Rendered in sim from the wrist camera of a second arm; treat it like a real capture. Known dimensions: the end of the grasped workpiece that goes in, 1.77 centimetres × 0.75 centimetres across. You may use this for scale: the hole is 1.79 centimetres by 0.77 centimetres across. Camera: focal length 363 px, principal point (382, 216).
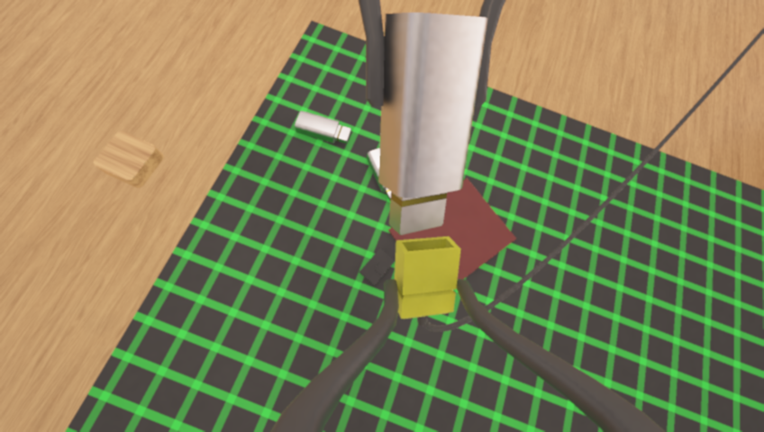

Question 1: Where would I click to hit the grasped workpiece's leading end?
(416, 225)

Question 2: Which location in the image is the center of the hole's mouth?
(427, 244)

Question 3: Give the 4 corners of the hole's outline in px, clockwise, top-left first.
(401, 242), (446, 238), (454, 247), (407, 251)

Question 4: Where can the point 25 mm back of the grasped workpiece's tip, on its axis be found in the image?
(422, 157)

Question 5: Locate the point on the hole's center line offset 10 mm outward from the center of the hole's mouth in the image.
(429, 219)

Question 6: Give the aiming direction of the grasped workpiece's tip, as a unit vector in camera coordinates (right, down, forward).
[-0.04, 0.89, 0.45]

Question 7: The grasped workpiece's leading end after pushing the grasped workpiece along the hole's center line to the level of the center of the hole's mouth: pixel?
(414, 248)

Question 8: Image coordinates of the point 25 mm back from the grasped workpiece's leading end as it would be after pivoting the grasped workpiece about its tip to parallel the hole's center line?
(420, 155)

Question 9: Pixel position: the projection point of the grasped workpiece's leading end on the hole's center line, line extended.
(429, 222)

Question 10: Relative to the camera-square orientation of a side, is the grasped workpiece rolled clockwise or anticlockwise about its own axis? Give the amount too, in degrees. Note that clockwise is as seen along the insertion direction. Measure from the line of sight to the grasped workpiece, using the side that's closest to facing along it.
anticlockwise, 35°

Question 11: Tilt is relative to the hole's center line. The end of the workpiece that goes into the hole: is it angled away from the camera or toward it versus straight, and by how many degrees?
Away from the camera, 5°

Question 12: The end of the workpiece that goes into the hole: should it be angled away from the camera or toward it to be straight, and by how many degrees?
Toward the camera, 5°

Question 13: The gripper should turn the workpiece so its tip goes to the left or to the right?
So the tip goes to the right.

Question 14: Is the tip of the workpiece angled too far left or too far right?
Too far left

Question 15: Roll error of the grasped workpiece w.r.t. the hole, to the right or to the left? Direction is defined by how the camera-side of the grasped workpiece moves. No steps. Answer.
right

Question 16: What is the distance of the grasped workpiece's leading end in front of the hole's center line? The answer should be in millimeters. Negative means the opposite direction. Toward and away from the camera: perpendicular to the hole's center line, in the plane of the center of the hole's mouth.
4.1

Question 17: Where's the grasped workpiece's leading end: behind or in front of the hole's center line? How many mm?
in front, 4.1 mm

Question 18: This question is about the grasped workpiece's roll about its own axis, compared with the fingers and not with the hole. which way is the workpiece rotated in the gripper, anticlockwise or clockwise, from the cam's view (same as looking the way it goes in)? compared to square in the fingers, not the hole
anticlockwise

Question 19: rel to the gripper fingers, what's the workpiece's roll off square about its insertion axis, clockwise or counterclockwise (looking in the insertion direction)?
counterclockwise
